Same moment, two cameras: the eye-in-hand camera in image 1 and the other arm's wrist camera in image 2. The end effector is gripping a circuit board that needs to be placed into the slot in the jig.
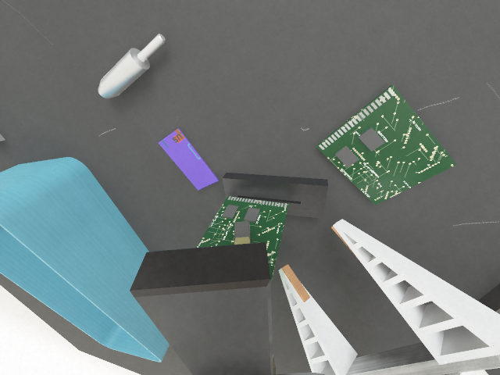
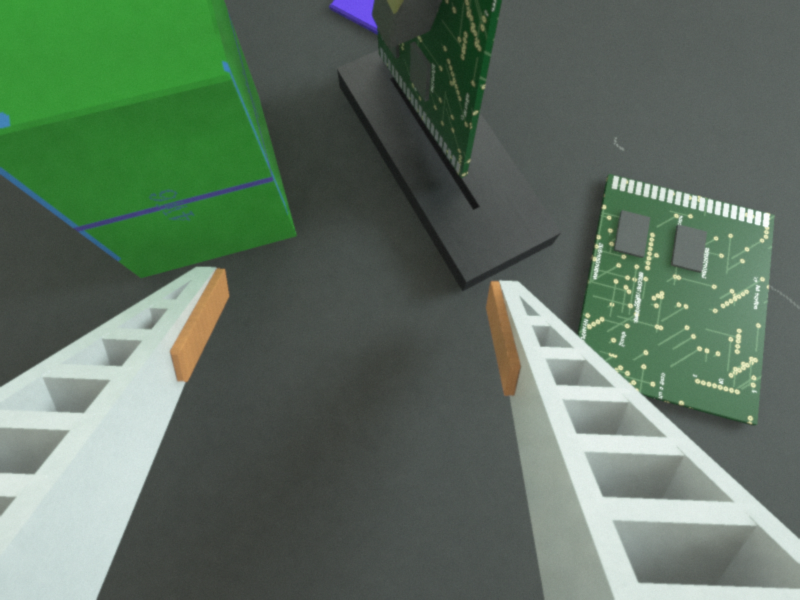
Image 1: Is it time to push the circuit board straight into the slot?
Not yet. Tilt the circuit board's rear end 2.7 deg to the right, pivoting on its leading end. Shift the circuit board 6.8 mm to the right and 1.7 mm toward the viewer. Then guide it straight in.
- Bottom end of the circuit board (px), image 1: (257, 200)
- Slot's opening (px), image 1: (268, 199)
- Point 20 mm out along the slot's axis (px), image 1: (262, 220)
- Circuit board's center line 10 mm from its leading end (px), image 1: (253, 210)
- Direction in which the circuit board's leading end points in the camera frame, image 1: [0.29, -0.56, 0.77]
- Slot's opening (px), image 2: (433, 140)
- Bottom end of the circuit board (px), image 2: (420, 112)
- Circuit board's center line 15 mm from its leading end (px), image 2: (422, 68)
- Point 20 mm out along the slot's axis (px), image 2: (440, 86)
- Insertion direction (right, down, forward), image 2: [-0.02, 0.29, 0.96]
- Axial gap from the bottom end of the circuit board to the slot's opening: 2.4 mm
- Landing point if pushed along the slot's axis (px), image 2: (420, 118)
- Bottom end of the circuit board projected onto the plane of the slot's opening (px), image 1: (257, 198)
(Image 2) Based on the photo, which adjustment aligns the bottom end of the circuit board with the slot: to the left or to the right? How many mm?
3.8 mm right
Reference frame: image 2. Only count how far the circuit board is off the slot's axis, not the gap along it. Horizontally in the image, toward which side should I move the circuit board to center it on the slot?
The right.
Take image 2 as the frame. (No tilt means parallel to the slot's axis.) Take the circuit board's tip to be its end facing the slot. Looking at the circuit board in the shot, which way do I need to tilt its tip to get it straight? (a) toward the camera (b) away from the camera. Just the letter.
b
